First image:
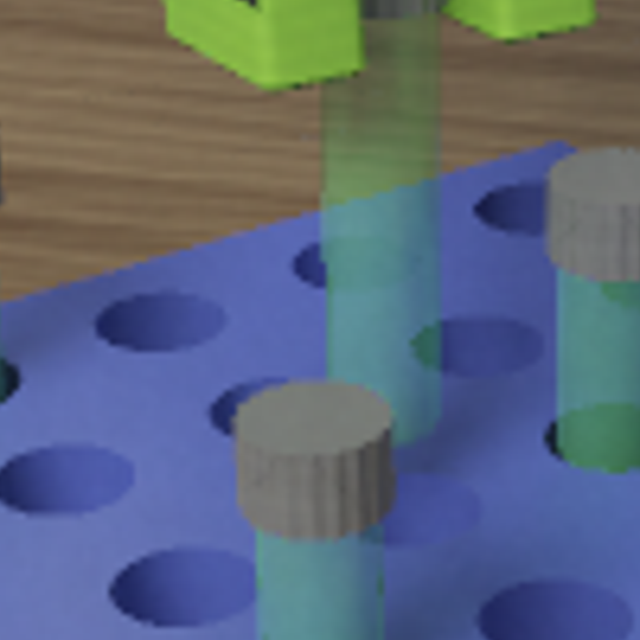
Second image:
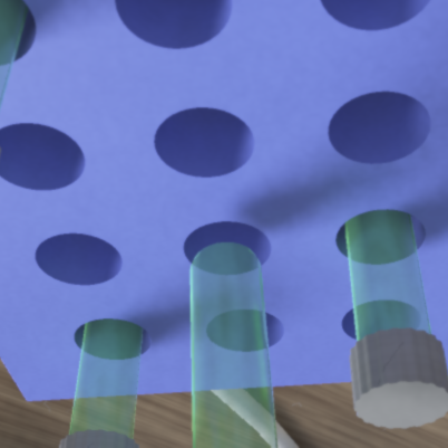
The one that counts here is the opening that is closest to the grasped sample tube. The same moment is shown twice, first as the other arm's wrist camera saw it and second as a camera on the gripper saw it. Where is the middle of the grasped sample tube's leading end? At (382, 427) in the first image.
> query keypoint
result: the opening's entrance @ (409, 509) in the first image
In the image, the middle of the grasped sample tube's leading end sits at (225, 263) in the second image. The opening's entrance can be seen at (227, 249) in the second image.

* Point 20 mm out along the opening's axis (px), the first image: (402, 260)
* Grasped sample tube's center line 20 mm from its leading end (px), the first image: (380, 166)
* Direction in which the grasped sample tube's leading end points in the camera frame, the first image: [-0.01, 0.94, 0.35]
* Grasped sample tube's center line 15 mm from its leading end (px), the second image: (231, 377)
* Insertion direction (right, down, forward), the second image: [0.00, -0.72, 0.69]
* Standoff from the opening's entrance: 4.9 mm
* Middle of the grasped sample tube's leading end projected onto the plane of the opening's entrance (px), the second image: (225, 229)
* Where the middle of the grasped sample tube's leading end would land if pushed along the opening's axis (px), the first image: (384, 486)
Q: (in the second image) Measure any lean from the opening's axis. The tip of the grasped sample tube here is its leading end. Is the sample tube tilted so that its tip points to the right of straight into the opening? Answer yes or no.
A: no
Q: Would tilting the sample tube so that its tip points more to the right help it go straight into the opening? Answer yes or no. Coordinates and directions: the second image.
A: yes
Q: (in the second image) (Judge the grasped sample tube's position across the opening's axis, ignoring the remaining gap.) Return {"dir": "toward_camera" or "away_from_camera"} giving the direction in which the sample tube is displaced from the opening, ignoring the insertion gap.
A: {"dir": "toward_camera"}
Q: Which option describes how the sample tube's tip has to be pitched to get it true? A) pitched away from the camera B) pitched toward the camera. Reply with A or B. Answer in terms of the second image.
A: B
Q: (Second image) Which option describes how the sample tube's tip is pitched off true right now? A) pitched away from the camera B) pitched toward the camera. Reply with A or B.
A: A
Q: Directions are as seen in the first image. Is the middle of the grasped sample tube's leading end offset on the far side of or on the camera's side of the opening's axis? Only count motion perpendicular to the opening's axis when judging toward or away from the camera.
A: Far side
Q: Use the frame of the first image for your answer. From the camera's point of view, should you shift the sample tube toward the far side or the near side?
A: The near side
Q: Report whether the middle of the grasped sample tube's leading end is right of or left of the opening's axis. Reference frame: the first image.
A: Left
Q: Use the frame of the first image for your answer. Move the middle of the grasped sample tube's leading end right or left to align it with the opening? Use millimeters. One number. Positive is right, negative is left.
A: 1.7
